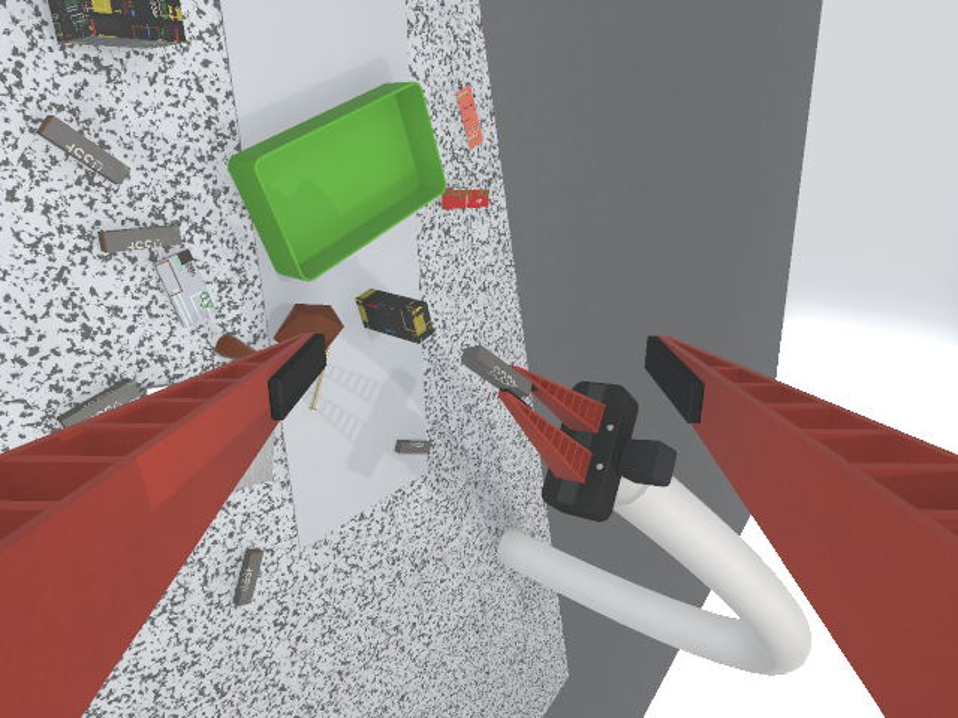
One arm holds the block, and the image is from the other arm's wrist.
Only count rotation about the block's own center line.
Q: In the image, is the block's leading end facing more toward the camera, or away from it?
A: Toward
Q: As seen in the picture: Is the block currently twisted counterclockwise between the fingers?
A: Yes
